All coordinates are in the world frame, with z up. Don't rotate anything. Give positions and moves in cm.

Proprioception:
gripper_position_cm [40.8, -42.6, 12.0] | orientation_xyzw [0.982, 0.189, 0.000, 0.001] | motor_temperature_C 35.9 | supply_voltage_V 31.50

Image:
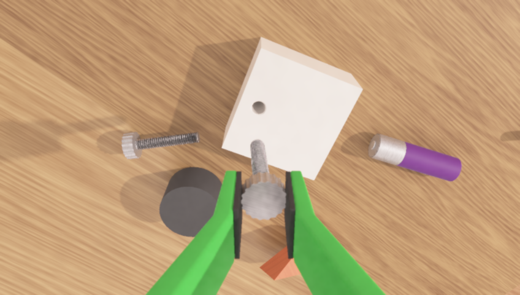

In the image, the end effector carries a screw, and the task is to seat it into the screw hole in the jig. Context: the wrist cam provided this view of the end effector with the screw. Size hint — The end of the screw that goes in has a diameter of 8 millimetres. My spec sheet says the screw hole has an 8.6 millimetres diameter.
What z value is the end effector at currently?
12.0 cm
